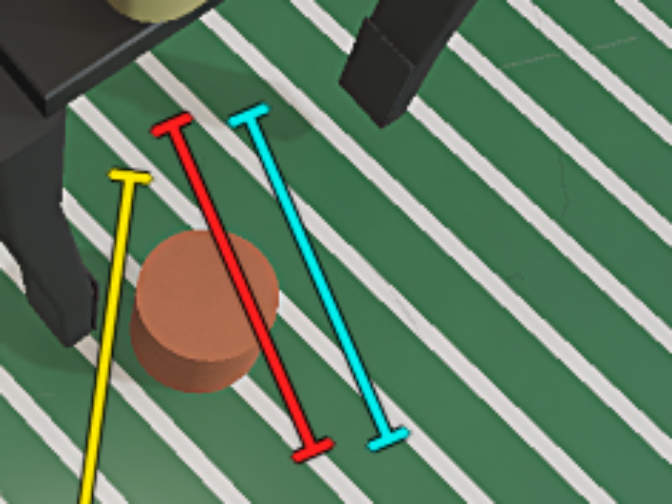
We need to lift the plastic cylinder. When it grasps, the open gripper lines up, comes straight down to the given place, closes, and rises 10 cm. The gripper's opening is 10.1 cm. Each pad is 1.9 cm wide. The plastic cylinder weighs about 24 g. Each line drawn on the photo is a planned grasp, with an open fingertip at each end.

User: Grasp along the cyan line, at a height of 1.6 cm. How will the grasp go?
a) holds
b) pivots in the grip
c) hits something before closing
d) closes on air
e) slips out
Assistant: d
